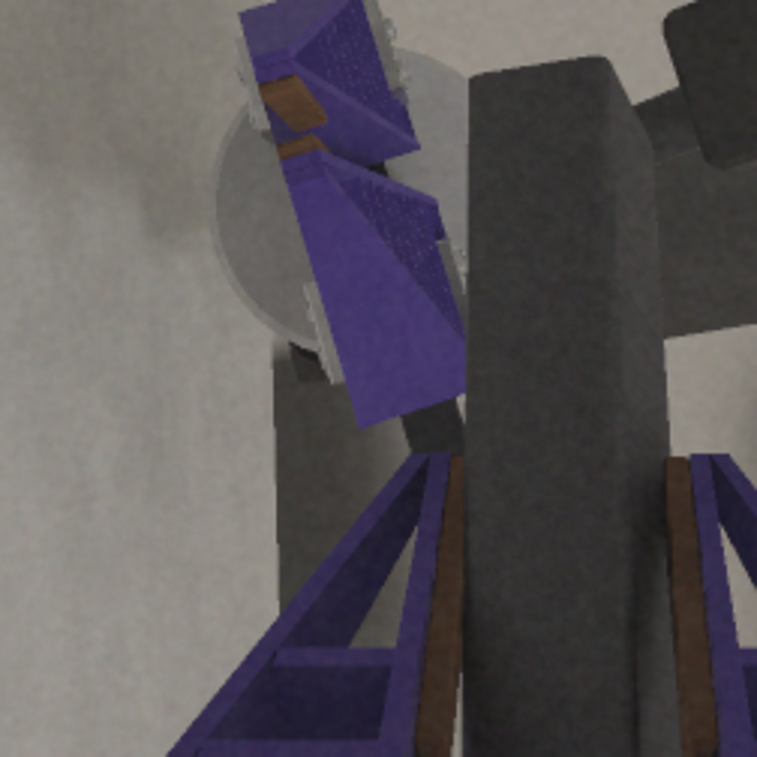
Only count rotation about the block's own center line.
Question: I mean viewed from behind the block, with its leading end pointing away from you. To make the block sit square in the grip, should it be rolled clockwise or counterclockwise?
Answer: Clockwise
